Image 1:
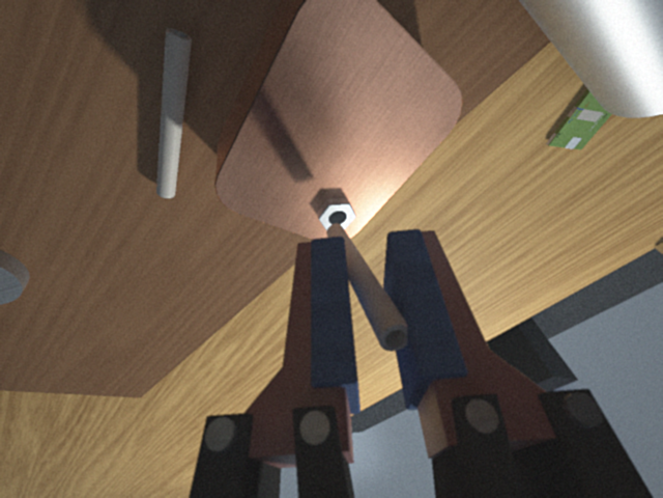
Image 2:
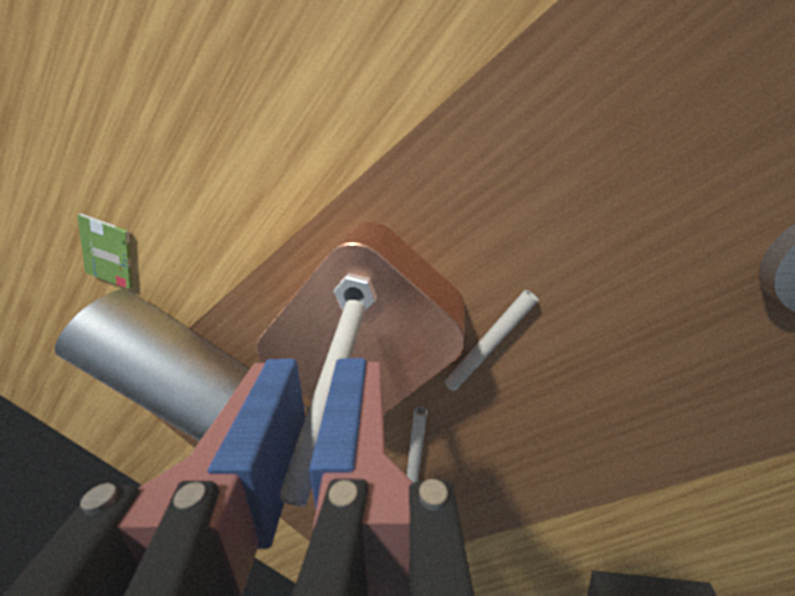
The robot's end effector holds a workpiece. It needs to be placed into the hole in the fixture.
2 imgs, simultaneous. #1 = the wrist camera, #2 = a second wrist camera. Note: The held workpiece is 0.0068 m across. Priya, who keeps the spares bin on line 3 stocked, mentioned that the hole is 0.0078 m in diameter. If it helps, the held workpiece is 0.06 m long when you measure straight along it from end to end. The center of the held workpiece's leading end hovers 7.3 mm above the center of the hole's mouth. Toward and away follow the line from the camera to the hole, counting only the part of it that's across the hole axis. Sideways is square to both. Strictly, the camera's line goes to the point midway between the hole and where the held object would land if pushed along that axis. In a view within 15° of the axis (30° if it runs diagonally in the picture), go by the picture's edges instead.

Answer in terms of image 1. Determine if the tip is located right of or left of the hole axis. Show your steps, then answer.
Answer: Tip at [335, 232], hole at [337, 218]
Gap along the axis ≈ 7.3 mm
Pushed straight in, it lands at [331, 219]
Its miss has a component of 6.6 px left
Scale that way ≈ 2.54 px/mm
Offset = 6.6 / 2.54 = 2.6 mm
So: left
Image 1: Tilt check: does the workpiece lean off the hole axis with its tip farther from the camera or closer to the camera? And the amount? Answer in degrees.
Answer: farther, 22°
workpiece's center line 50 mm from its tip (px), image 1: [379, 310]
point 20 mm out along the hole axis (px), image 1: [350, 255]
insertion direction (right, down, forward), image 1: [-0.21, -0.72, 0.66]
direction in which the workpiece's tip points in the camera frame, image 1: [-0.19, -0.40, 0.89]
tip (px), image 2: [355, 306]
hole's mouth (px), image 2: [353, 296]
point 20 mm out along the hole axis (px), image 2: [336, 325]
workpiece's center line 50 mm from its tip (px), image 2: [305, 460]
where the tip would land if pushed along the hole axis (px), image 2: [361, 297]
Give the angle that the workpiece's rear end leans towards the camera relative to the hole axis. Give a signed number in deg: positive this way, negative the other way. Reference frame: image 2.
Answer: -21
